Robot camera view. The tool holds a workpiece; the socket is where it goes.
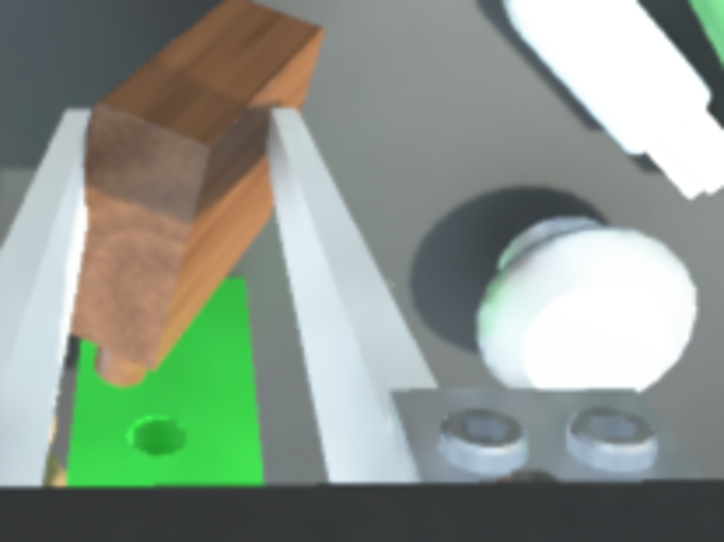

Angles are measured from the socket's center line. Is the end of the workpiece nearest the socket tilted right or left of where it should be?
left
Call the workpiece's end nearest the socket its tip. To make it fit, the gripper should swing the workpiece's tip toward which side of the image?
Right
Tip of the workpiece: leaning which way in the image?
Left
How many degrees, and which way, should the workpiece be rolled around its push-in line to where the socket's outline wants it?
24° counterclockwise.
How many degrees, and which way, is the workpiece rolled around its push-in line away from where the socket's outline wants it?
24° clockwise.
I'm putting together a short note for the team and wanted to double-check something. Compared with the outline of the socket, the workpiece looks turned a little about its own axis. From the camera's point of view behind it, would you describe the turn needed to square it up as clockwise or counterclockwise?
Counterclockwise
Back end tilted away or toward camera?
toward
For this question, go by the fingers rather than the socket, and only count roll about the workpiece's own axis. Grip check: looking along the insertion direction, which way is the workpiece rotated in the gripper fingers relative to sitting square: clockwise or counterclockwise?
Clockwise
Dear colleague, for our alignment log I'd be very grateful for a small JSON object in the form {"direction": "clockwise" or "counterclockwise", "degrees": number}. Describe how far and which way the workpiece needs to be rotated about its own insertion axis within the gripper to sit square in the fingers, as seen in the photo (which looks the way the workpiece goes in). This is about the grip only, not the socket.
{"direction": "counterclockwise", "degrees": 24}
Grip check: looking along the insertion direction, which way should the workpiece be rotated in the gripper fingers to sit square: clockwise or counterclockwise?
Counterclockwise
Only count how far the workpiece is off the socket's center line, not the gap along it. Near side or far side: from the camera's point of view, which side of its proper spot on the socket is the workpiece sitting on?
Near side
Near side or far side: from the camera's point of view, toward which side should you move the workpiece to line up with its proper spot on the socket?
Far side
